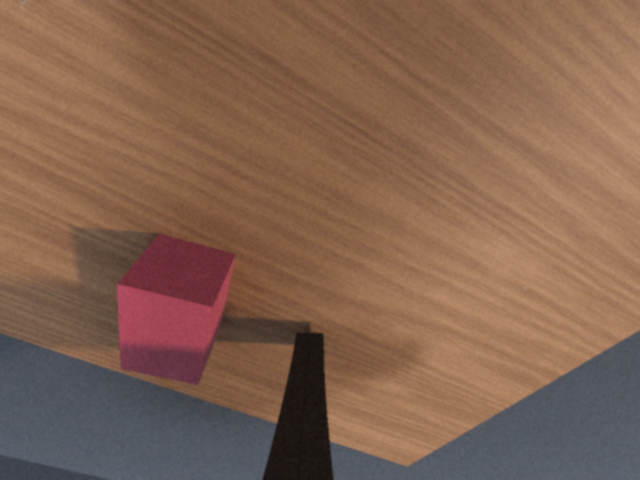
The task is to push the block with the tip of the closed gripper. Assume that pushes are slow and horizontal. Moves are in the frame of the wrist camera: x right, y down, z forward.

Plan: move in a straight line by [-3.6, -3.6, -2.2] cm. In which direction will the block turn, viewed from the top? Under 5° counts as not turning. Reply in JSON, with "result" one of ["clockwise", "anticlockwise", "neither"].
{"result": "anticlockwise"}

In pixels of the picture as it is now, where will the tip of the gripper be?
[217, 268]

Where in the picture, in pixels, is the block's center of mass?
[179, 310]

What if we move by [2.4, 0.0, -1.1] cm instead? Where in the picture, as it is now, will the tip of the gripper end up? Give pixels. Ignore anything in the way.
[367, 350]
